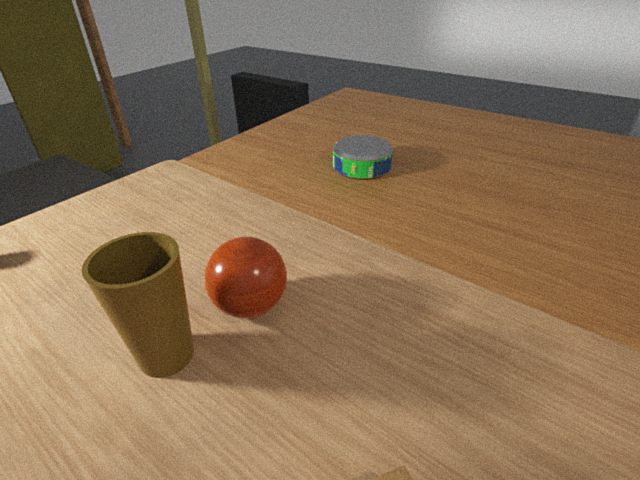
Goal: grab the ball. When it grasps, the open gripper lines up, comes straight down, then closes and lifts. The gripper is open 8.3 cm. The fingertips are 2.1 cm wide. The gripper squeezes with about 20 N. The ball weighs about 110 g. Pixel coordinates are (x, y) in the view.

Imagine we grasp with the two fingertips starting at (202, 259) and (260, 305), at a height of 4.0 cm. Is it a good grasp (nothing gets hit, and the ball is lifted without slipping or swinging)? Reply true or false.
true
